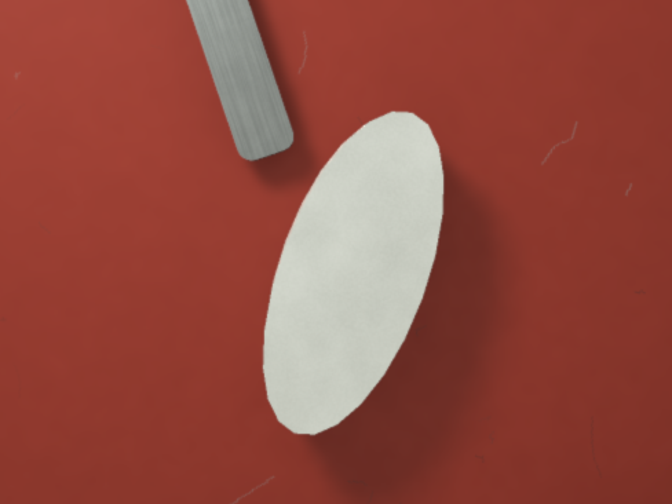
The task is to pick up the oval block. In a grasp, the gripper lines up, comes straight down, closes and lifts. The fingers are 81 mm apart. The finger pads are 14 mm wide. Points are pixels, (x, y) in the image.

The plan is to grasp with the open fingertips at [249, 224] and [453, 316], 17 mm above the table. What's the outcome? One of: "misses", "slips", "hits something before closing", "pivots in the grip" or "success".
success
